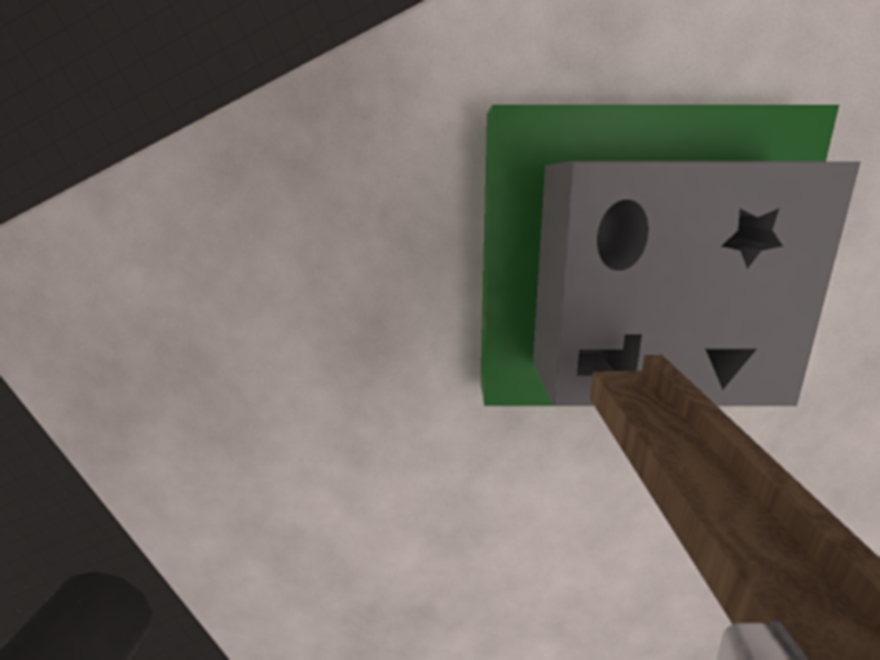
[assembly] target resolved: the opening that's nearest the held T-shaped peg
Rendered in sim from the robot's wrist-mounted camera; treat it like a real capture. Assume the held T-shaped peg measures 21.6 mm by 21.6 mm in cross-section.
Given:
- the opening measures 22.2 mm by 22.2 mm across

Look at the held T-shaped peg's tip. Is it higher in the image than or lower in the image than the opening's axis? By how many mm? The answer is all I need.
Lower, 0.6 mm
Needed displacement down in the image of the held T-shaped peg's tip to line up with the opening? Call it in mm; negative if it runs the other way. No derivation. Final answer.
-0.6
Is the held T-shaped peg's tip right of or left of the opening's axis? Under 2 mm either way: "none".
none
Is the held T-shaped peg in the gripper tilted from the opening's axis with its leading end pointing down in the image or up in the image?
Up
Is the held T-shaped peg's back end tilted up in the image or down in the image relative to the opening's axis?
Down
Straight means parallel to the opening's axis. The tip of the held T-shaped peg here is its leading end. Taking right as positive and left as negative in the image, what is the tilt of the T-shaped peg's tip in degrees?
-3°
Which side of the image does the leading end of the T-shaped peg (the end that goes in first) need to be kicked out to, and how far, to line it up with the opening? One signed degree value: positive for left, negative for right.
-3°
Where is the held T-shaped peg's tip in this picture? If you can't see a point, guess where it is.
[623, 384]
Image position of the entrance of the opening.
[607, 362]
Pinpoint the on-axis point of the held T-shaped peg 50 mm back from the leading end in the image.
[705, 487]
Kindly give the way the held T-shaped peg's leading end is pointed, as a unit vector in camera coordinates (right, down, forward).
[-0.06, -0.41, 0.91]
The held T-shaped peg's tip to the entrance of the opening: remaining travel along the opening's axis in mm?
18.8 mm
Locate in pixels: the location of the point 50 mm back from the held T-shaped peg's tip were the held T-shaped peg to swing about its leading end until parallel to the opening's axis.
[697, 470]
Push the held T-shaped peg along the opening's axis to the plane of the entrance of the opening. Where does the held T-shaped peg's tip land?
[606, 364]
